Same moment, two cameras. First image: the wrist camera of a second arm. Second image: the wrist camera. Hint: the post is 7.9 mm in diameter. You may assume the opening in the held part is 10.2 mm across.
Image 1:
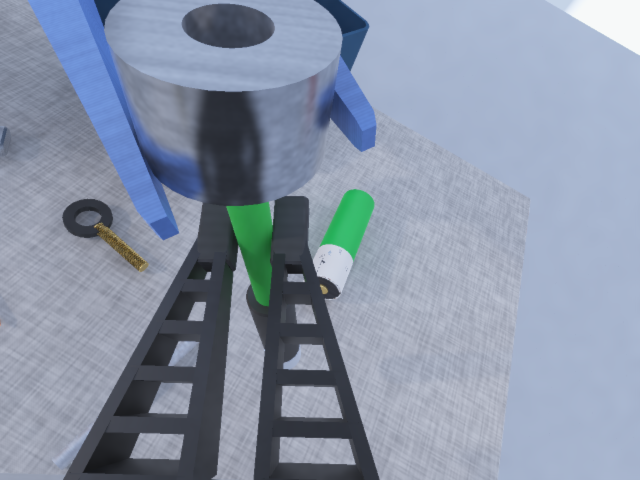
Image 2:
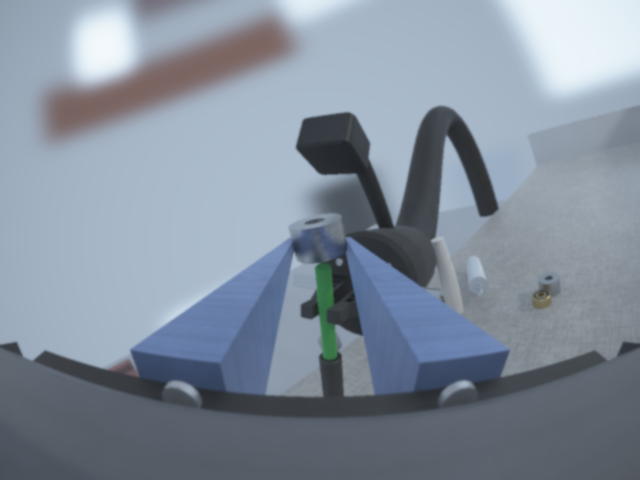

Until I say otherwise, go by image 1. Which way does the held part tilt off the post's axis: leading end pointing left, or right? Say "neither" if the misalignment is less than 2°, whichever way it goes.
Left
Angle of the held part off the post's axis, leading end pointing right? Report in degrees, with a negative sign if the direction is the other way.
-7
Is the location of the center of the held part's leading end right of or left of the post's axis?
Right
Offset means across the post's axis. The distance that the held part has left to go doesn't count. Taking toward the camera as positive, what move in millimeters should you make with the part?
-3.3 mm
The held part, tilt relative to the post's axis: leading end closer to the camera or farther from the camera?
Closer
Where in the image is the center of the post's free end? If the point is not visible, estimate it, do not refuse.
[235, 150]
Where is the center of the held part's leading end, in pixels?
[237, 140]
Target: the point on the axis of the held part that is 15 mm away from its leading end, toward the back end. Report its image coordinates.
[230, 37]
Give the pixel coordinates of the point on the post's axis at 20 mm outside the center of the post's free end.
[205, 27]
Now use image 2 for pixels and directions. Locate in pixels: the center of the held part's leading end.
[321, 253]
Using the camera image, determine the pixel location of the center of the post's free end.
[322, 265]
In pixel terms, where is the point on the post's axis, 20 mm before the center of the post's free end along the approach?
[319, 225]
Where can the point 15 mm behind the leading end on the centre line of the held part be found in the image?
[315, 224]
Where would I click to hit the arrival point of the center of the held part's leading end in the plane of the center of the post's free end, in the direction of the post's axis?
[322, 263]
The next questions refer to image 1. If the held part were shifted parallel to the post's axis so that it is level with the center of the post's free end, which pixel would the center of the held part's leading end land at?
[242, 165]
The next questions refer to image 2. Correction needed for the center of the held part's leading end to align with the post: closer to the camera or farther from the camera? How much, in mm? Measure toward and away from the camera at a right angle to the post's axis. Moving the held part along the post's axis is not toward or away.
Closer, 3.4 mm
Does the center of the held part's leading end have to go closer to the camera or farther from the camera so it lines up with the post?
Closer
